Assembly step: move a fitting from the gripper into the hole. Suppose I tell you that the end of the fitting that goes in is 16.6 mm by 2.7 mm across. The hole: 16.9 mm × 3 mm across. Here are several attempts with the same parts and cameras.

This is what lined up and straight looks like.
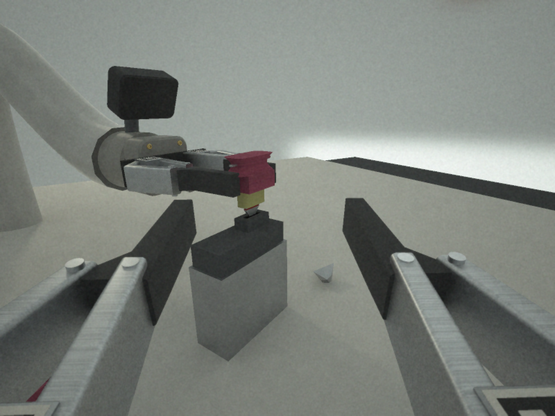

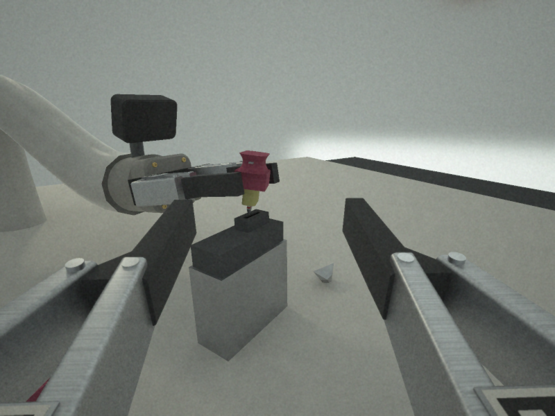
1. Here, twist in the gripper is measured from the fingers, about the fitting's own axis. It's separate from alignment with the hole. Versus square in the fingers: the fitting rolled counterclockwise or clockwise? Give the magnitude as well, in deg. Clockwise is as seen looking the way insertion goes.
Counterclockwise, 31°
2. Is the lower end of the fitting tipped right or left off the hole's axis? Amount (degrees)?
Left, 8°
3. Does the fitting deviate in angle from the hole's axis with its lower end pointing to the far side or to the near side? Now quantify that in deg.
Near side, 3°
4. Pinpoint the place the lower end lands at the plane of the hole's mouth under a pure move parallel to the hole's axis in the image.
x=249, y=214
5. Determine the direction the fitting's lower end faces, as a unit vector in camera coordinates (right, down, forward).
[-0.13, 0.96, 0.24]

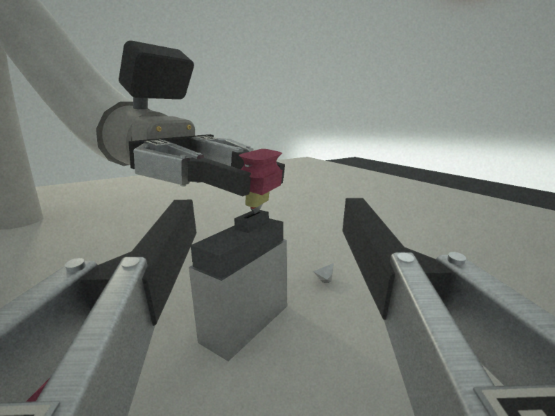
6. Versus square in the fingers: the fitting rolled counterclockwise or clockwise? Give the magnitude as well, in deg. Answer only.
Counterclockwise, 9°
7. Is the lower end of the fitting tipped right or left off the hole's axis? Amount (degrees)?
Left, 7°
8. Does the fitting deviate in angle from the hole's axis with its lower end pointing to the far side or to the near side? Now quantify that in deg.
Far side, 5°
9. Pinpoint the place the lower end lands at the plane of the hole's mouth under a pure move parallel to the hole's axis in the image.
x=256, y=213
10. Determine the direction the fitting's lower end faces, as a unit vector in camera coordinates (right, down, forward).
[-0.12, 0.92, 0.37]

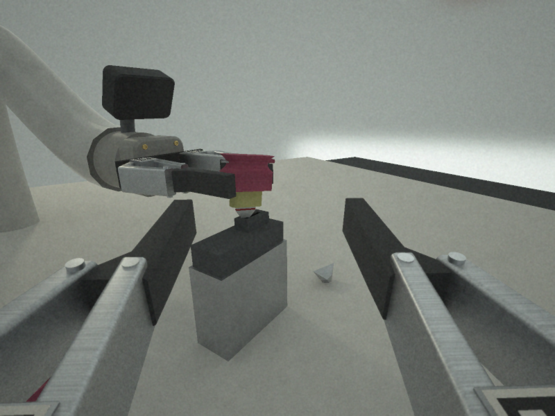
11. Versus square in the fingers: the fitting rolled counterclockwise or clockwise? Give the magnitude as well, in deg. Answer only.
Clockwise, 24°
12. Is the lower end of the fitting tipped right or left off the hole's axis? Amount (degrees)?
Left, 5°
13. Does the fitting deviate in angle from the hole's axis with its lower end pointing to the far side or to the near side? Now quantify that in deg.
Near side, 6°
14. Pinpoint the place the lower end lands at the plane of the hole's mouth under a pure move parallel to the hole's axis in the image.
x=245, y=218
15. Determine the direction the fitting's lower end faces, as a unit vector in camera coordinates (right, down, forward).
[-0.06, 0.98, 0.21]

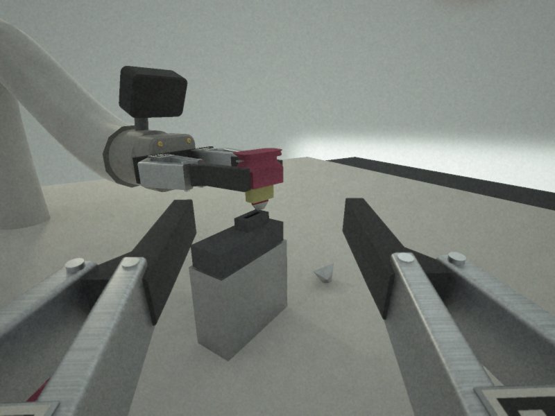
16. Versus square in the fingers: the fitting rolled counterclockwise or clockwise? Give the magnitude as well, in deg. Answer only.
Clockwise, 12°
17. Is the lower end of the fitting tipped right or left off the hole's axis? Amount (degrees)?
0°
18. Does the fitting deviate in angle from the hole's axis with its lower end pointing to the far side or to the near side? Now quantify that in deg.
0°
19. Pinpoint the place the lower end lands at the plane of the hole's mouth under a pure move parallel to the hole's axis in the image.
x=260, y=211
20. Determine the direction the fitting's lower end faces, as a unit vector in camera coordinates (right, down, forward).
[0.01, 0.95, 0.31]

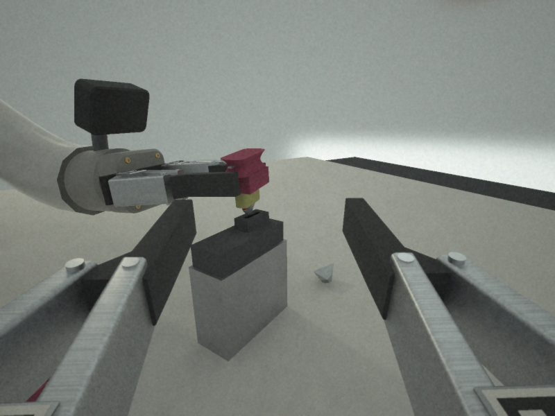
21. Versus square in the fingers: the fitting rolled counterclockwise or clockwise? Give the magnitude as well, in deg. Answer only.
0°
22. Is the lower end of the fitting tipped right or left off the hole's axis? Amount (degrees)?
Right, 2°
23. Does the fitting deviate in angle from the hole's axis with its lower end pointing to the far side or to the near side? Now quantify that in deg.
Far side, 3°
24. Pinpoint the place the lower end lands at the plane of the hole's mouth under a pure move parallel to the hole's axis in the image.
x=249, y=214
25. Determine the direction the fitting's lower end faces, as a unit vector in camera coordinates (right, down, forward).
[0.05, 0.93, 0.37]

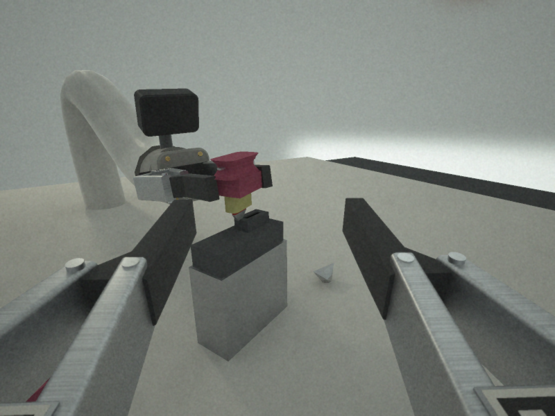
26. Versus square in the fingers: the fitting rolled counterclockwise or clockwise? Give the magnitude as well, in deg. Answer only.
Counterclockwise, 27°
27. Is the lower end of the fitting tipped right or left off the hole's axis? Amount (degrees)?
0°
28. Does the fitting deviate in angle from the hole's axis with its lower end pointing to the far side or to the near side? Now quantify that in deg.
Far side, 1°
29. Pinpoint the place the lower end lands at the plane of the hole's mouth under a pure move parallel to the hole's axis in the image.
x=239, y=220
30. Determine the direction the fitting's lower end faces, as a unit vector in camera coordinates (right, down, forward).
[0.02, 0.95, 0.32]

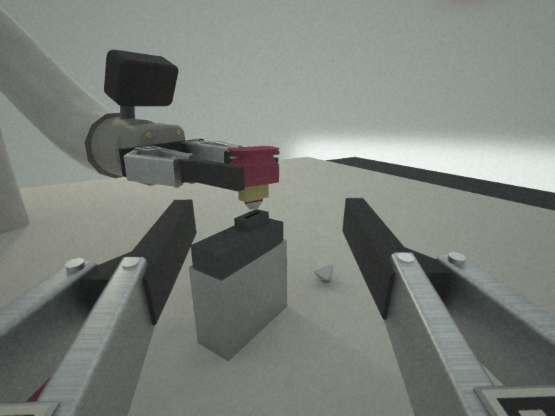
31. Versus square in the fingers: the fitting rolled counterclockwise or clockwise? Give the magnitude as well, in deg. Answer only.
Clockwise, 21°
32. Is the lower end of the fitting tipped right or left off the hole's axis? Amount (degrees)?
Left, 3°
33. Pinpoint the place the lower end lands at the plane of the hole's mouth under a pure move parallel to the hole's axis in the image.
x=253, y=214
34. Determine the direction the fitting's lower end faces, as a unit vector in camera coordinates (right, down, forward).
[-0.03, 0.95, 0.31]
